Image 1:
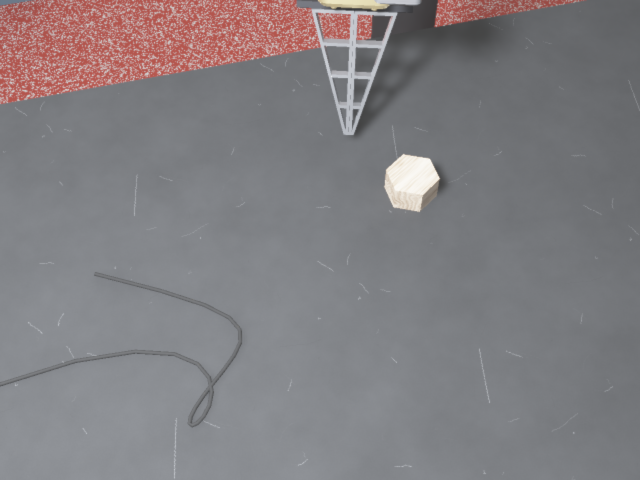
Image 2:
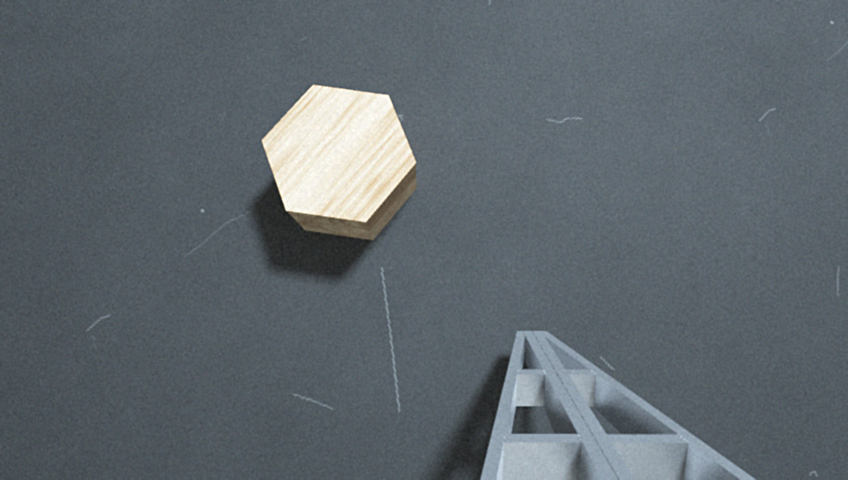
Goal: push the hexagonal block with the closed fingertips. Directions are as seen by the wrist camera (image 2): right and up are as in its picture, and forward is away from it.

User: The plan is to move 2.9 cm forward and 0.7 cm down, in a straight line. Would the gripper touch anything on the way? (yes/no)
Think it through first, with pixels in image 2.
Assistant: Path of the gripper's tip: (531, 342) to (513, 343)
Height above the table: 1.0 cm to -2.0 cm
After 0.9 cm, a finger hits the table at (525, 353).
Answer: yes

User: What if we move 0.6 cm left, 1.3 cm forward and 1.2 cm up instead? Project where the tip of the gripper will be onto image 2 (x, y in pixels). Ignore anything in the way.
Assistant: (504, 296)

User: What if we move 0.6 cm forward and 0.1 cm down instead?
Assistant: (527, 340)

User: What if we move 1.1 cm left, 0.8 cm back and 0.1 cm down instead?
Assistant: (497, 349)

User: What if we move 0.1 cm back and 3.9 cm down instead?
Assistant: (531, 470)
